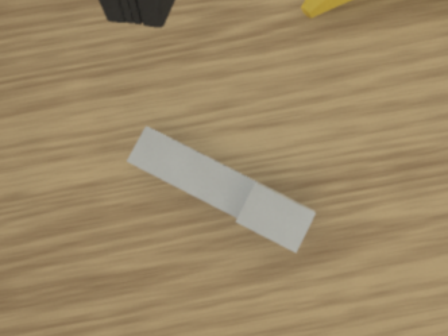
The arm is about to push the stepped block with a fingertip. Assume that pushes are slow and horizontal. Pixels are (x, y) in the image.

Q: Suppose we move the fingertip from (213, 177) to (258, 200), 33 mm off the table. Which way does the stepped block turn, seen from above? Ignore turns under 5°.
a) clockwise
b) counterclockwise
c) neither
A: c
